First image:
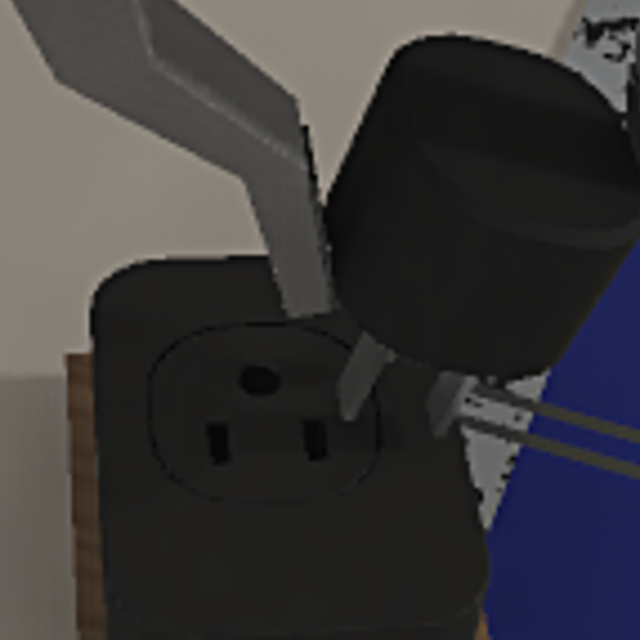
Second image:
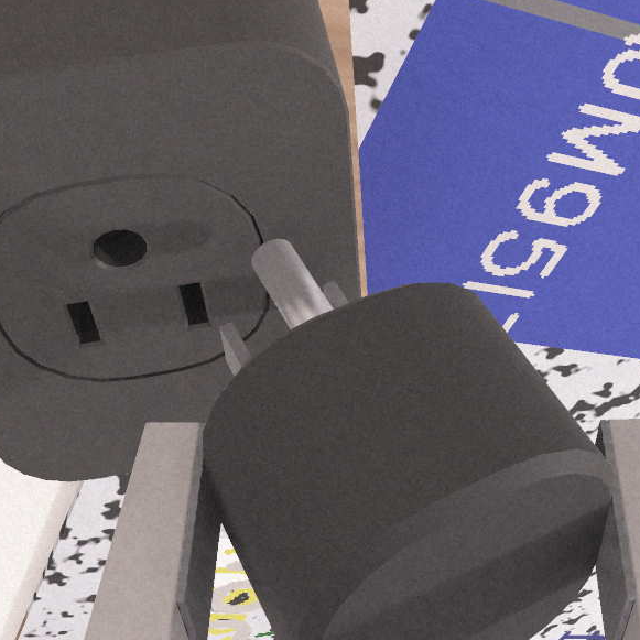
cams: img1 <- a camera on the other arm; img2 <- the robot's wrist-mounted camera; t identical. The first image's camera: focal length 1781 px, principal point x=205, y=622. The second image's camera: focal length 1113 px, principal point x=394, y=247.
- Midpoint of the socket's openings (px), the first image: x=263, y=410
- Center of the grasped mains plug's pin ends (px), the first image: x=384, y=383
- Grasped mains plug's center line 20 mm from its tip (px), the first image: x=444, y=273
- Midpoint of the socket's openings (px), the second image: x=131, y=286
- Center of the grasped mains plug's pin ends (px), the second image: x=275, y=289
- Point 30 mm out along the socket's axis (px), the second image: x=144, y=519
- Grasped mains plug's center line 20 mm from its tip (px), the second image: x=355, y=419
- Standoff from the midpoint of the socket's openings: 4.1 mm
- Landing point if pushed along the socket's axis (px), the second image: x=270, y=262
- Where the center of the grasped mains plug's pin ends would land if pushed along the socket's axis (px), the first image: x=381, y=405
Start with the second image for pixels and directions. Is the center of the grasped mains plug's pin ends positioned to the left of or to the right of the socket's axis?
Right
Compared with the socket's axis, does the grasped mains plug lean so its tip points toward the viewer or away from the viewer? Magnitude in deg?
1° away
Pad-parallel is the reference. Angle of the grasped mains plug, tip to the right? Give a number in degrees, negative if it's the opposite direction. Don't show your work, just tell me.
-28
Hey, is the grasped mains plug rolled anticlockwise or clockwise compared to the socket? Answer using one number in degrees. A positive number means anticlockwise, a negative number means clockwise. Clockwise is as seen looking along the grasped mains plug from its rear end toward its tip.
-1
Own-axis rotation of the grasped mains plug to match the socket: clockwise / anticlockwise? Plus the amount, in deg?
1° anticlockwise
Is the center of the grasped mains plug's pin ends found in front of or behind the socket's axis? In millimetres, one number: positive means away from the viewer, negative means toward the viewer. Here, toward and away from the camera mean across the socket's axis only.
-1.2
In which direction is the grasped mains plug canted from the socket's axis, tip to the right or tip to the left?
Left
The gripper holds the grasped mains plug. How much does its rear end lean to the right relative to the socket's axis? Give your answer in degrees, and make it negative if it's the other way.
16
